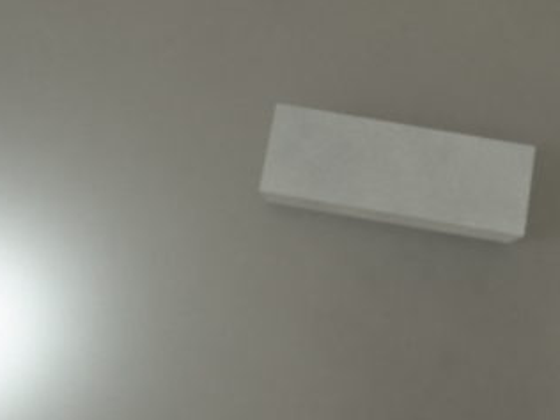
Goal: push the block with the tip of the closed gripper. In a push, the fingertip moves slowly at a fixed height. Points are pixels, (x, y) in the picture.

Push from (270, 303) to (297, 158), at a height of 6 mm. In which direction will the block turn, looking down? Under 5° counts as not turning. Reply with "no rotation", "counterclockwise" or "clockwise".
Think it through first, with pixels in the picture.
In the picture, it goes mostly up.
The center of mass is at (395, 175).
The push's line passes left of the center of mass.
Pushing up, left of the center of mass, turns it clockwise.
Answer: clockwise
